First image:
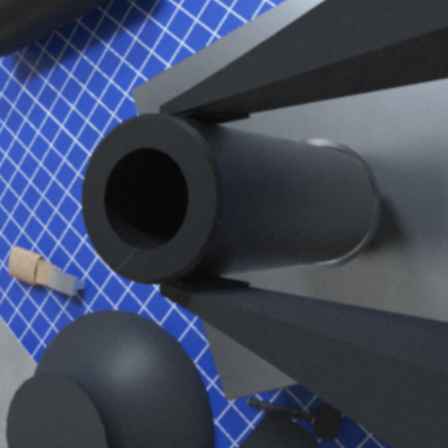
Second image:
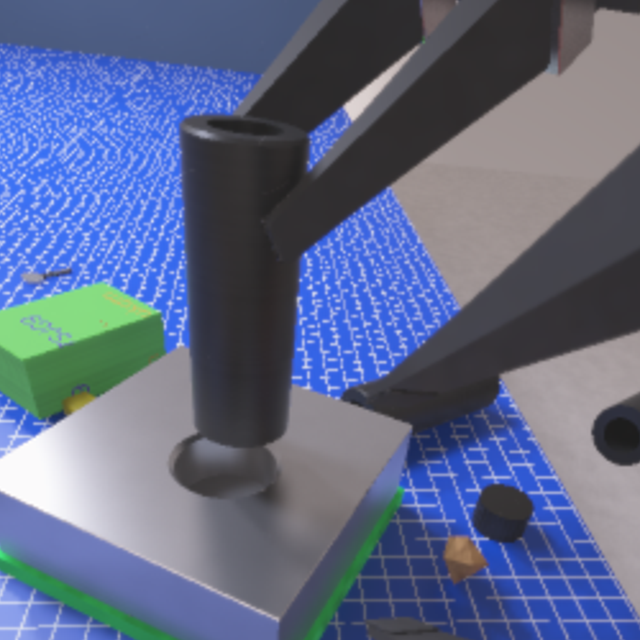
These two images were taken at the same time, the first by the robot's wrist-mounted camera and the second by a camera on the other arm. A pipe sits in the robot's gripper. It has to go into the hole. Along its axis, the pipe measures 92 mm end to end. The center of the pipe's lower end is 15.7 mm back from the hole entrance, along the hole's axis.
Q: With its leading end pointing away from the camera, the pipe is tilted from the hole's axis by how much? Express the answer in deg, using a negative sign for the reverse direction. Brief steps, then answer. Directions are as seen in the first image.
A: If it were straight, the pipe would be seen about 23° from end-on
It's seen about 21° from end-on
Its back end leans 23 - 21 = 2° closer to the camera, so its leading end points farther from the camera
Answer: 2
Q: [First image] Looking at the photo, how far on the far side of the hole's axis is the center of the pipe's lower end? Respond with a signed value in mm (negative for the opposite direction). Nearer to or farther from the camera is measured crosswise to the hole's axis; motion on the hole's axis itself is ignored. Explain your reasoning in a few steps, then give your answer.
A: The first image: leading end at [316, 204], hole at [314, 204]
The second image: leading end at [241, 420], hole at [226, 461]
Let g be the gap along the axis, d the offset away from the first image's camera, and s the offset downward in the first image
s ≈ -0.1 mm
In the first image it looks -0.6 mm out along the axis: 0.39 g + 0.92 d = -0.6
In the second image it looks 15.0 mm out along the axis: 0.78 g - 0.36 d - 0.5 s = 15.0
Solving: g = 15.8 mm, d = -7.3 mm
Answer: -7.3
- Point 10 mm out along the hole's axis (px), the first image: [301, 204]
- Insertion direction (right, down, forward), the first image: [0.61, 0.01, 0.79]
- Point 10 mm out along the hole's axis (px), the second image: [225, 439]
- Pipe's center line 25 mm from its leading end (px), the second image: [242, 358]
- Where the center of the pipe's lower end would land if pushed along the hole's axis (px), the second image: [241, 454]
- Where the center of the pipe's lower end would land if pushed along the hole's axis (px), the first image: [336, 204]
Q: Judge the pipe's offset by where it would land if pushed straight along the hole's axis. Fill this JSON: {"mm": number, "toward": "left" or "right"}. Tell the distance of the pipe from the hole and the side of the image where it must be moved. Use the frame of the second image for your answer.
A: {"mm": 5.7, "toward": "left"}
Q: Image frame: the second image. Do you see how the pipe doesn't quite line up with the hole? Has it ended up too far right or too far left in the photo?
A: It's ended up too far right.
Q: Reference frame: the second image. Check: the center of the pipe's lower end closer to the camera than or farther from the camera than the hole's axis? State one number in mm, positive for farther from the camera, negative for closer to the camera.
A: 4.4
